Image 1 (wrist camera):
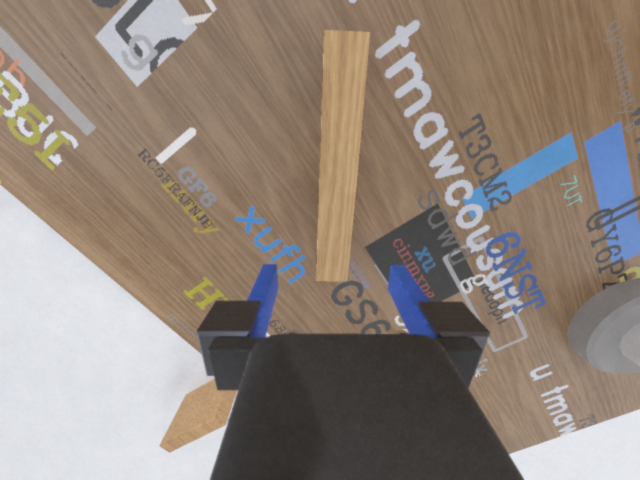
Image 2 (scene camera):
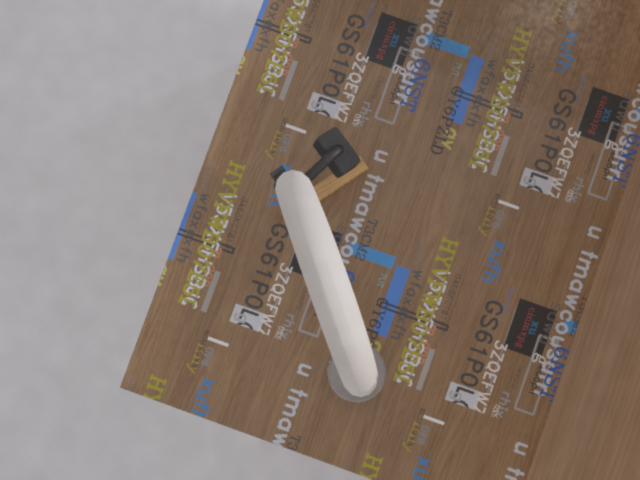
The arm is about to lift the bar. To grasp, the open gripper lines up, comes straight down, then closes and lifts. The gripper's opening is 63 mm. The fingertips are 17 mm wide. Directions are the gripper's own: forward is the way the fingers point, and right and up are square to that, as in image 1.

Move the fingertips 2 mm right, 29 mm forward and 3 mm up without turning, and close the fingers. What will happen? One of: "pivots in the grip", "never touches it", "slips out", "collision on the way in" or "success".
never touches it

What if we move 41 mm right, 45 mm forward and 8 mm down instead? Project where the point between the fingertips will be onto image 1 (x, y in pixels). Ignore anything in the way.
(382, 254)

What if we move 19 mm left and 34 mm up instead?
(299, 218)

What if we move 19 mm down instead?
(332, 303)

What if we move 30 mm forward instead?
(330, 253)

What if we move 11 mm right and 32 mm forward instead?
(346, 252)

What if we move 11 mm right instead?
(353, 276)
